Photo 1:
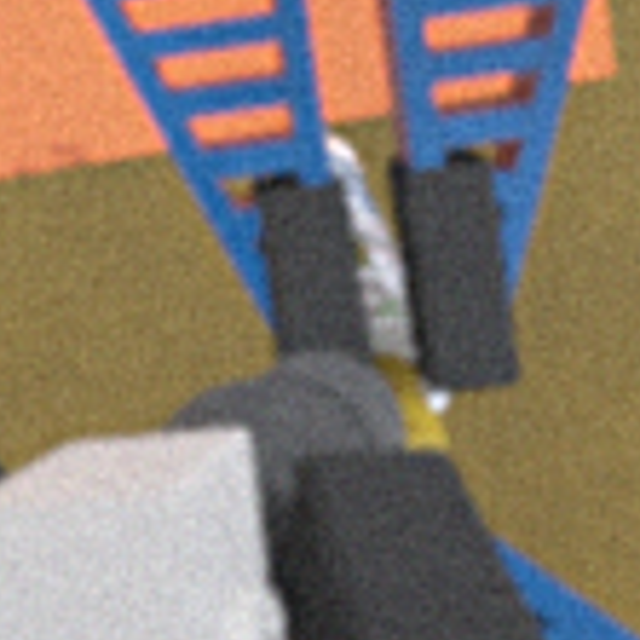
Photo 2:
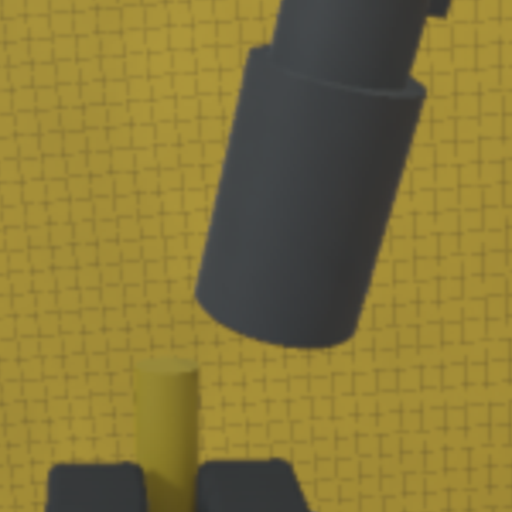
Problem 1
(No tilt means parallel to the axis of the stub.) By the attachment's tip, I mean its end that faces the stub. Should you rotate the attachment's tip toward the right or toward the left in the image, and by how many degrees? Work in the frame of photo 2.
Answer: Toward the right, 11.8°
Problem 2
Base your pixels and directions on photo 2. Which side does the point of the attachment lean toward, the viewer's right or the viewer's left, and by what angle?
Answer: The viewer's left, 11.8°
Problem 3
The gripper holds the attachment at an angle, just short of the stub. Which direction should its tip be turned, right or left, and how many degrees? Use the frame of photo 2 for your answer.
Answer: Right, 11.8 degrees
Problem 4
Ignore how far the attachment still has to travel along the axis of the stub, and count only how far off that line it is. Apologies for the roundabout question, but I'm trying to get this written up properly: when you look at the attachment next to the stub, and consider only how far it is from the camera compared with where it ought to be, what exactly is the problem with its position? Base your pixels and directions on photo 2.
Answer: It's too close to the camera
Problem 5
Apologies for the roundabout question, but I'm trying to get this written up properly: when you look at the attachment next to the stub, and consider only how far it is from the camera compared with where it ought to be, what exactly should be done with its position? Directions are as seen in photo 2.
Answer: Move it farther from the camera
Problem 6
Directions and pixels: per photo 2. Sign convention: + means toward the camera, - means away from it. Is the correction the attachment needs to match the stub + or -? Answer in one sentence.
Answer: The correction is -.
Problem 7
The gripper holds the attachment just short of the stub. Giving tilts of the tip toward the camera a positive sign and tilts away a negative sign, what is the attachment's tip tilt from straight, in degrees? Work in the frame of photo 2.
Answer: -13.4°
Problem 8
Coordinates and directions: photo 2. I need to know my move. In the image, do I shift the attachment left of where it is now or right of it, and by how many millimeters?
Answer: Left of it, 9.8 mm
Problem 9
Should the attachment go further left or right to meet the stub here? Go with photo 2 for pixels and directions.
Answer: left
